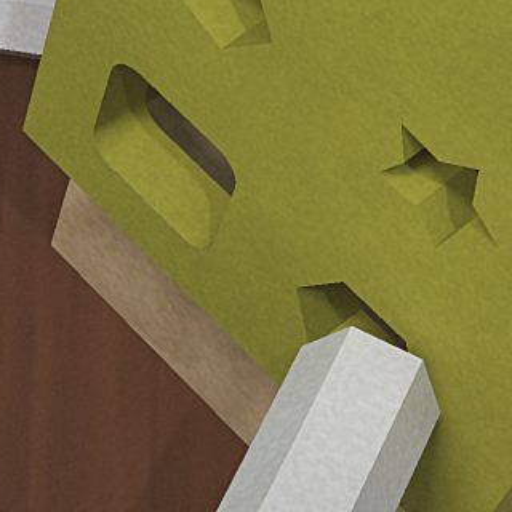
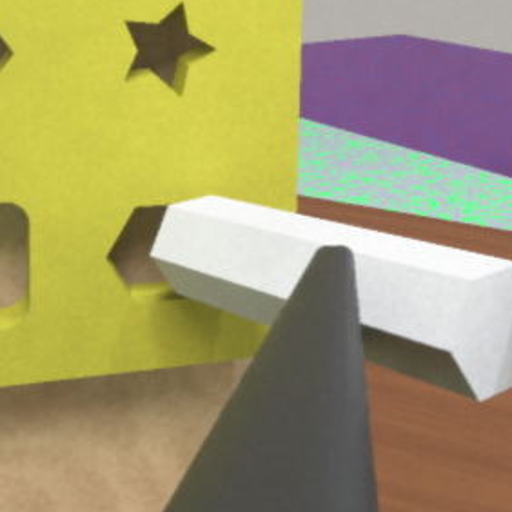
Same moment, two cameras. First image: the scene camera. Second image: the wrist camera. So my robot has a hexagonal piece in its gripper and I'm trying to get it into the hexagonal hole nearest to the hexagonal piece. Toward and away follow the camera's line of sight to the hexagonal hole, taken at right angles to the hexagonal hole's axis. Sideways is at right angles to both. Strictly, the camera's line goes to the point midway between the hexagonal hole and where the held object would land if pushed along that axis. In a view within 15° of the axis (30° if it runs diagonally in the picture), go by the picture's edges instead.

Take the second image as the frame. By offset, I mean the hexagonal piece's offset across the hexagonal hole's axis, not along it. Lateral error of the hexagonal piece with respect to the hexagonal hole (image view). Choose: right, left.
Right
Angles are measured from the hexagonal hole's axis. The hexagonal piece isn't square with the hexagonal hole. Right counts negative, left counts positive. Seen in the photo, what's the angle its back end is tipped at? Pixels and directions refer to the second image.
-21°
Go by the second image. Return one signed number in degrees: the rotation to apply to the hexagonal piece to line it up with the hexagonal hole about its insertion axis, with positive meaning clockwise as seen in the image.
4
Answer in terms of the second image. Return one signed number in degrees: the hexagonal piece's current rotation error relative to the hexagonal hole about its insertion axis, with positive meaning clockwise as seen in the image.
-4
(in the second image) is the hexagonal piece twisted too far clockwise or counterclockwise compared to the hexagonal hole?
counterclockwise
